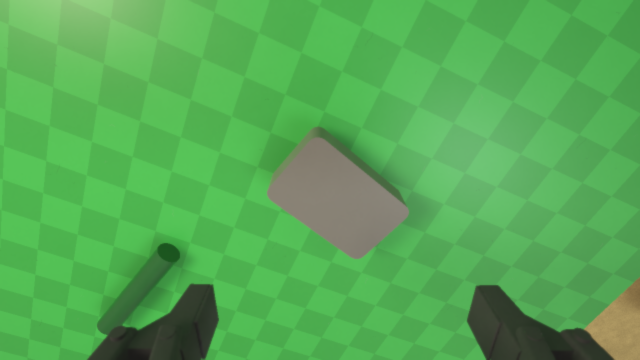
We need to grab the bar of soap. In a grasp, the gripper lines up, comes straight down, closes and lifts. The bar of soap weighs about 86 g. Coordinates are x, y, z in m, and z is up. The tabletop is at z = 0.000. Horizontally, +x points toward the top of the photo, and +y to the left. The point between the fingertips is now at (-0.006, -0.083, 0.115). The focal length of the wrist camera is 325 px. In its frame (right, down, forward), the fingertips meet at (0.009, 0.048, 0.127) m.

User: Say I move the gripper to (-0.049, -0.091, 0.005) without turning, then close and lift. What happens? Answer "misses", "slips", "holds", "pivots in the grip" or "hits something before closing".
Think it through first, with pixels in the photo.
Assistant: Open fingertips: (277, 236) and (409, 236)
Their height above the table: 0.005 m
Way in: clear.
The fingers overlap it by 0.019 m from their tips.
They meet a corner or a slope.
That's too steep for friction to hold.
Answer: slips
